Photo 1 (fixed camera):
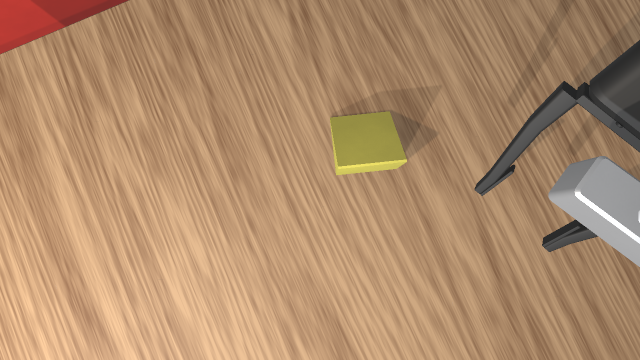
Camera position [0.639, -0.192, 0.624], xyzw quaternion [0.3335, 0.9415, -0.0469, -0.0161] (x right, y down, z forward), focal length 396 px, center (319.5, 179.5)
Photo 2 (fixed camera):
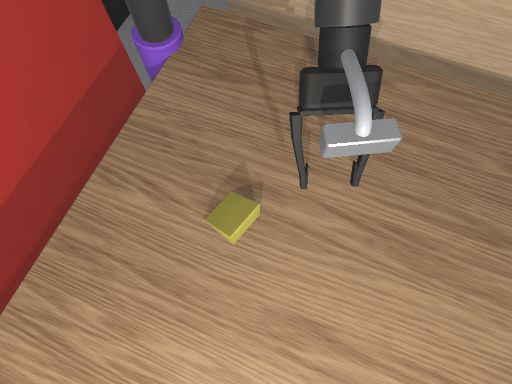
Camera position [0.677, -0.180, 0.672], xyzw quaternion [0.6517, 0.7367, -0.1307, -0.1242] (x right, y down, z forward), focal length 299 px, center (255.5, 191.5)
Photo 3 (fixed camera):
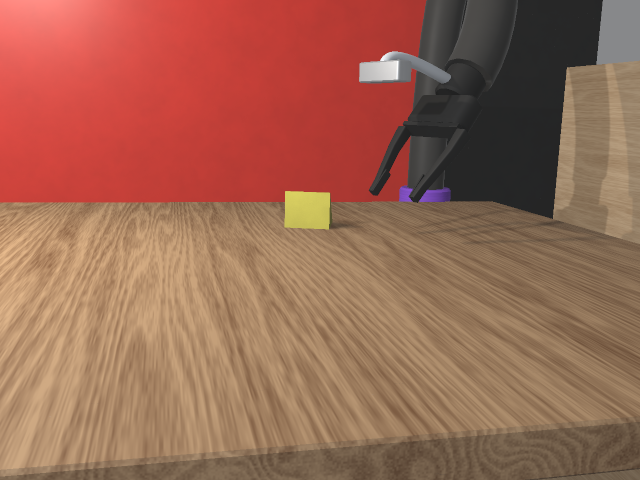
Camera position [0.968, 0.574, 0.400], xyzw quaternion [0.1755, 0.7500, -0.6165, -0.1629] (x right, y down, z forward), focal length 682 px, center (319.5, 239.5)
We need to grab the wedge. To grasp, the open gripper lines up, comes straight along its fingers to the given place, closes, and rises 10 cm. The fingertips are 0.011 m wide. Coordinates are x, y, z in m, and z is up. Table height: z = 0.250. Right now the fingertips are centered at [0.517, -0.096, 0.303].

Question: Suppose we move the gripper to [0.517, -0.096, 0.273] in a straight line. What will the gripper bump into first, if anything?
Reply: Nothing

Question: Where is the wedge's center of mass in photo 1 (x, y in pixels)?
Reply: [365, 148]
